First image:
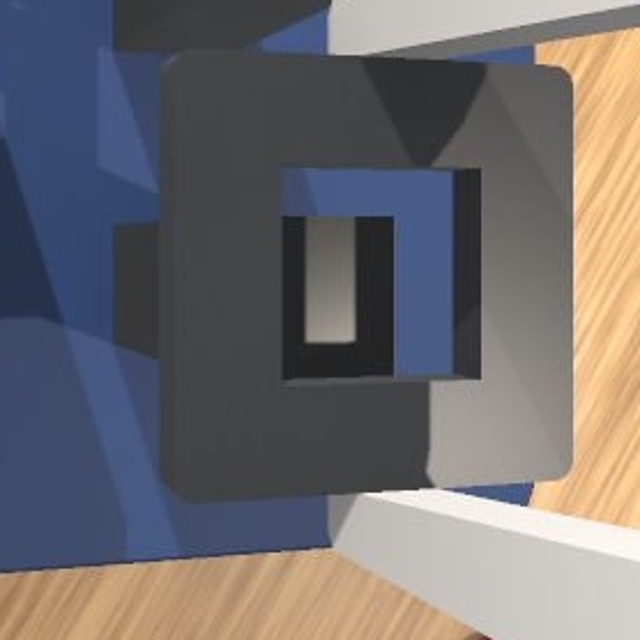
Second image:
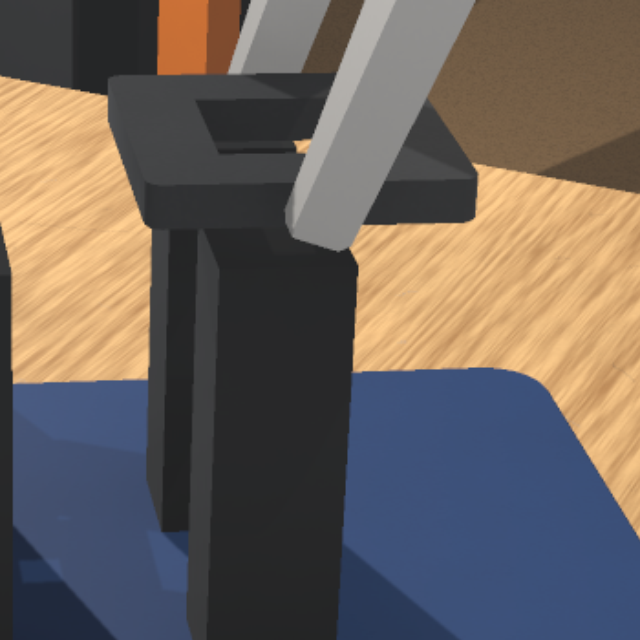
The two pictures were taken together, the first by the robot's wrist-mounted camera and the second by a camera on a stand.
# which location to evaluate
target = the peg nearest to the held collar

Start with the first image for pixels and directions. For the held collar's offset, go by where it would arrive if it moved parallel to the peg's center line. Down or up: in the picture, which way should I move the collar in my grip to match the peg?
down
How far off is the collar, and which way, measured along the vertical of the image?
3 mm toward the top
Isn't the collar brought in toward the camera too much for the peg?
No
